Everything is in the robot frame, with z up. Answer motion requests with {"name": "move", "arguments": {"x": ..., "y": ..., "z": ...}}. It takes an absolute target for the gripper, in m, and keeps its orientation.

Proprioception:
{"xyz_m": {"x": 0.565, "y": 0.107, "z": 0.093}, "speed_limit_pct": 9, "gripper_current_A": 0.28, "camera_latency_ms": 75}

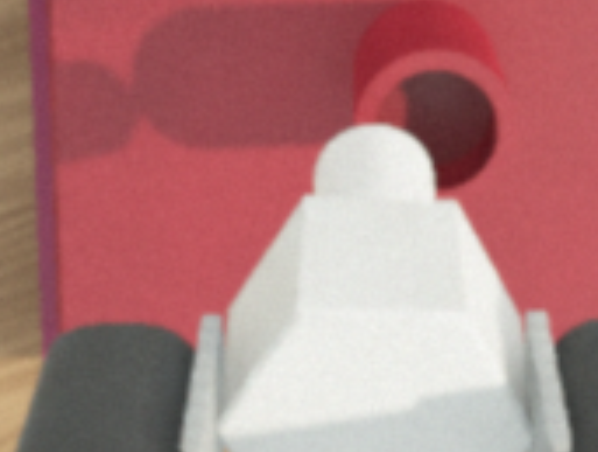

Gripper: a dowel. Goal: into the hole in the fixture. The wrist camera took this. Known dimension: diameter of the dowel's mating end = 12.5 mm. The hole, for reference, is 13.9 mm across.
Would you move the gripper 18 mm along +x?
{"name": "move", "arguments": {"x": 0.583, "y": 0.107, "z": 0.093}}
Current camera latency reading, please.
75 ms
